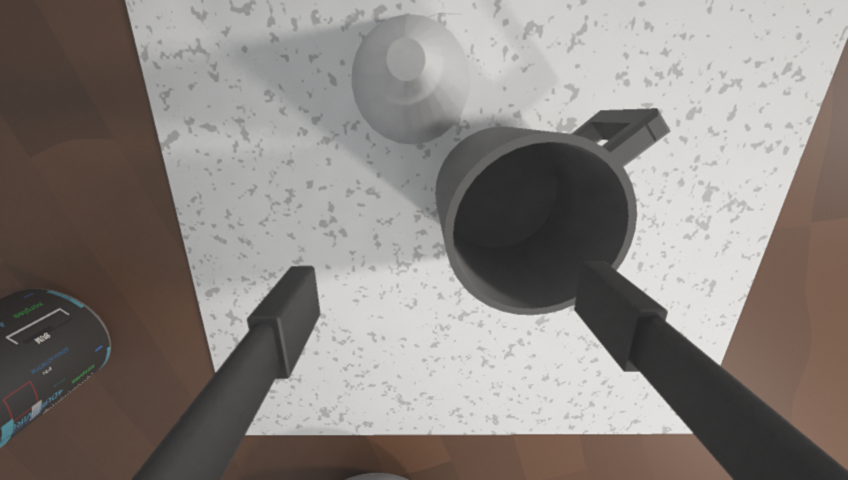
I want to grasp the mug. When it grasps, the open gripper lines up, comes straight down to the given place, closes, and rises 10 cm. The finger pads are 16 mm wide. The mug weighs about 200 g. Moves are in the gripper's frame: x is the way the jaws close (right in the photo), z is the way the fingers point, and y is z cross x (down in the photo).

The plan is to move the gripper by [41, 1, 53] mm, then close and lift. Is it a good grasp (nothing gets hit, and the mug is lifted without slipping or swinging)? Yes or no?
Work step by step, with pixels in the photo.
Open fingertips: [431, 238] and [611, 235]
Their height above the table: 57 mm
Way in: clear.
The fingers overlap it by 23 mm from their tips.
Width at the pads: 78 mm
Once gripped, the pads press on it about 10° from head-on.
Weight: about 200 g
Center of mass: [520, 198], 15 mm horizontally from the middle of where it's gripped
The pads can hold that.
Answer: Yes

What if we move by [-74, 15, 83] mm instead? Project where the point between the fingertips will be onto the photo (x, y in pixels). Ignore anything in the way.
[309, 246]

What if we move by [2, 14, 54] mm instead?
[442, 261]

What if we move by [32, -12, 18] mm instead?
[528, 236]

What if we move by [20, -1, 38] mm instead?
[484, 245]
